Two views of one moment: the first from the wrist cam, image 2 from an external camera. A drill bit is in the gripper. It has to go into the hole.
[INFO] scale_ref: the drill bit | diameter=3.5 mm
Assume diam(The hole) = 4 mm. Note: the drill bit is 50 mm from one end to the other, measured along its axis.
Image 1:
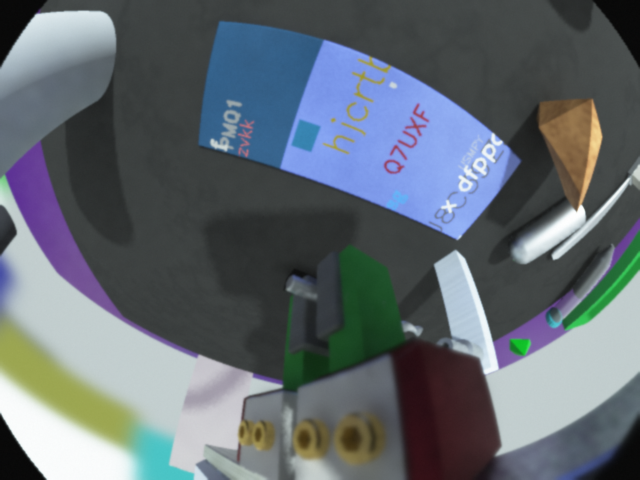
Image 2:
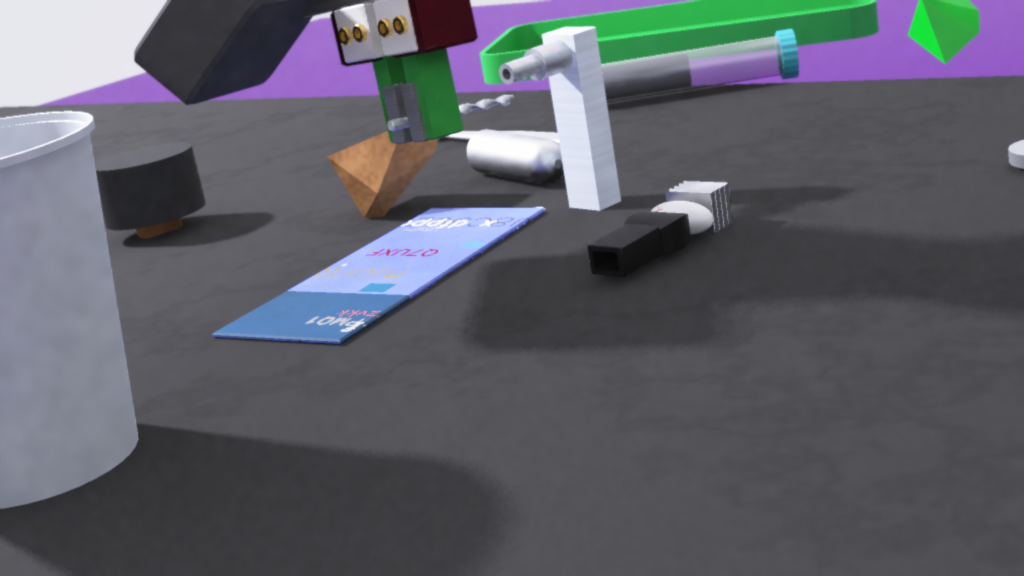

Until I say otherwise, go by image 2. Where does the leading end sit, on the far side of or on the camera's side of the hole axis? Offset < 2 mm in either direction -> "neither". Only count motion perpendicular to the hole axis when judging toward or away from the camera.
camera's side

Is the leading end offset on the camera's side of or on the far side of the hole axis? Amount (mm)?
3.8 mm to the camera's side

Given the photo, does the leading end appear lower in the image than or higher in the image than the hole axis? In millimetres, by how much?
8.3 mm lower

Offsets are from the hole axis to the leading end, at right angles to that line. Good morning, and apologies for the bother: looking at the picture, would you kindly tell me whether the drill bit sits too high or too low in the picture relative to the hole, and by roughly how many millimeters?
Too low, by 8.3 mm

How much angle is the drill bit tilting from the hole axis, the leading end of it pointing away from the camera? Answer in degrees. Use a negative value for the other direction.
-1

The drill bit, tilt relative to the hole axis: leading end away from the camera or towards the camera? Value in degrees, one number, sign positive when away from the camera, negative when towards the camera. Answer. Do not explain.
-1

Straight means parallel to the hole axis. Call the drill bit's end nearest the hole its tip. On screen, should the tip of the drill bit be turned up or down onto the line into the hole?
up

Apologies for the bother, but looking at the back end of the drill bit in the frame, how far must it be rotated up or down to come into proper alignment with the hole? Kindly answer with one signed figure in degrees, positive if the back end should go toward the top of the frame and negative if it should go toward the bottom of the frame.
-5°

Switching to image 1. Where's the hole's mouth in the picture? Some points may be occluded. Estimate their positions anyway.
(443, 348)

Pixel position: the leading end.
(419, 331)

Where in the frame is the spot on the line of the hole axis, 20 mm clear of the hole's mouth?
(409, 335)

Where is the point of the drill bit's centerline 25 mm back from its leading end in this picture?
(372, 315)

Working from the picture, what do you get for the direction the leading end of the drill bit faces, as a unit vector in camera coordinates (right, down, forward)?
[0.79, 0.44, 0.42]

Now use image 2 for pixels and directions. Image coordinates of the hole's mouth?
(506, 74)

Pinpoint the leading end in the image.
(511, 99)

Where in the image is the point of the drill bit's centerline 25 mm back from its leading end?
(453, 111)

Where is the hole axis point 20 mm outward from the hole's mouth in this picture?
(463, 88)

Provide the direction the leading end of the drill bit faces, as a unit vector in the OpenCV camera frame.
[0.75, -0.25, 0.61]

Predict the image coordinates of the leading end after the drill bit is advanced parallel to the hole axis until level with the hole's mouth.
(521, 95)

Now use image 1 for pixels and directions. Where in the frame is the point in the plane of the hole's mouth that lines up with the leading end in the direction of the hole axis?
(427, 334)

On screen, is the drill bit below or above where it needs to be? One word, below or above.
above

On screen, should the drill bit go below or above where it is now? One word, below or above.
below
